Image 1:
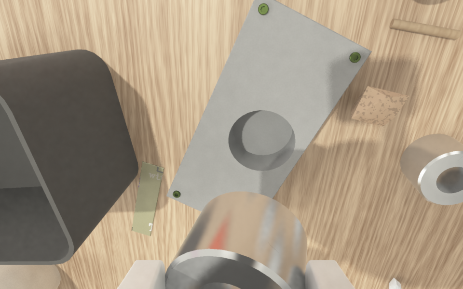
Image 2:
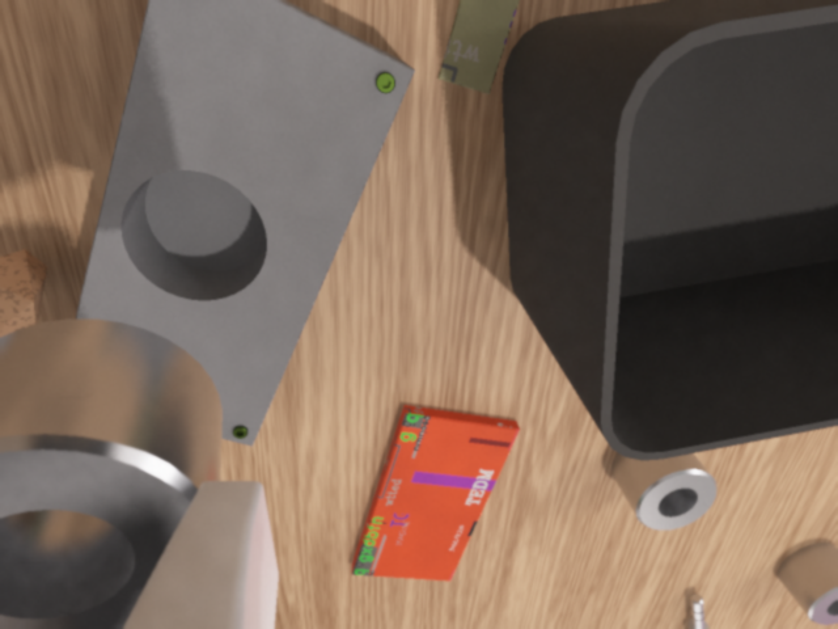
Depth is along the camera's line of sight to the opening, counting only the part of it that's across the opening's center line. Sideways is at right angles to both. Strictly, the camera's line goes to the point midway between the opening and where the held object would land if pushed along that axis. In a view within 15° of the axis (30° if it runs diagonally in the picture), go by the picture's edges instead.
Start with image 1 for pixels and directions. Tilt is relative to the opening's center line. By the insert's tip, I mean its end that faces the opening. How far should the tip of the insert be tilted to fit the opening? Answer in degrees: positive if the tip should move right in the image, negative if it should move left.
-9°
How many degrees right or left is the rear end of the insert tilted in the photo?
9° left.
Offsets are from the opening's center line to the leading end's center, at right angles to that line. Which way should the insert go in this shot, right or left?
It should go right.
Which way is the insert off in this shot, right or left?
It's off to the left.
